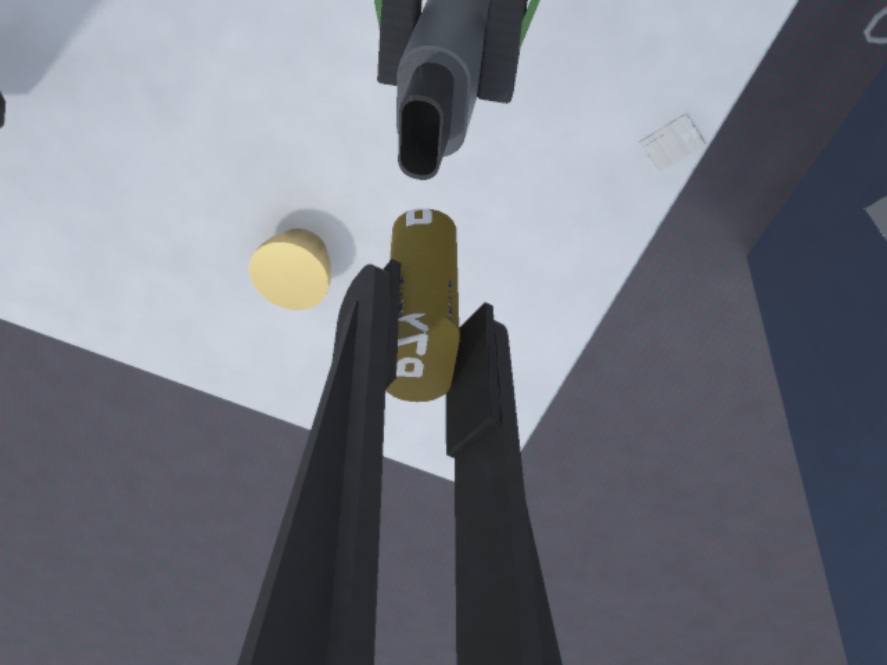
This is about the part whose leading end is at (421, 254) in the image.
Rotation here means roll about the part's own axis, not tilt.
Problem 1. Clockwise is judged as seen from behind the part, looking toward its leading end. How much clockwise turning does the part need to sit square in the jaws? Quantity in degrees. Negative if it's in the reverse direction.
27
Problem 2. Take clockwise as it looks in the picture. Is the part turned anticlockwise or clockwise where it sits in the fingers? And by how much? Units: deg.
anticlockwise, 27 degrees
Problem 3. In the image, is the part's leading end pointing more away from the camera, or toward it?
away
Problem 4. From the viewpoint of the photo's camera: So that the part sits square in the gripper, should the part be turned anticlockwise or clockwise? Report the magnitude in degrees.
clockwise, 27 degrees
